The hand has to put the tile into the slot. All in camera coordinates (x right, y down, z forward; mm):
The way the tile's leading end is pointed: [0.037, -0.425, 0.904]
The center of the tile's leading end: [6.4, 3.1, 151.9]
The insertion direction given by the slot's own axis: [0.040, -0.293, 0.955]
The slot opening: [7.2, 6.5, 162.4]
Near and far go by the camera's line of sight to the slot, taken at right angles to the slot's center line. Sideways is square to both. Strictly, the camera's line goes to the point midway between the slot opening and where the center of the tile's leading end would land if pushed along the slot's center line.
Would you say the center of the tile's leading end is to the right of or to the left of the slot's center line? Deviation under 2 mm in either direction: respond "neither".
neither

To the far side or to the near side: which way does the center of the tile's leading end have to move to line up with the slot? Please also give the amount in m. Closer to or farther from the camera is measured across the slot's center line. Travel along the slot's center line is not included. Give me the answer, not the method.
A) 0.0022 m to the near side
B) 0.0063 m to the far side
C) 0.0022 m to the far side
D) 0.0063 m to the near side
B

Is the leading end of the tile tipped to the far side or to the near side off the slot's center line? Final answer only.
near side
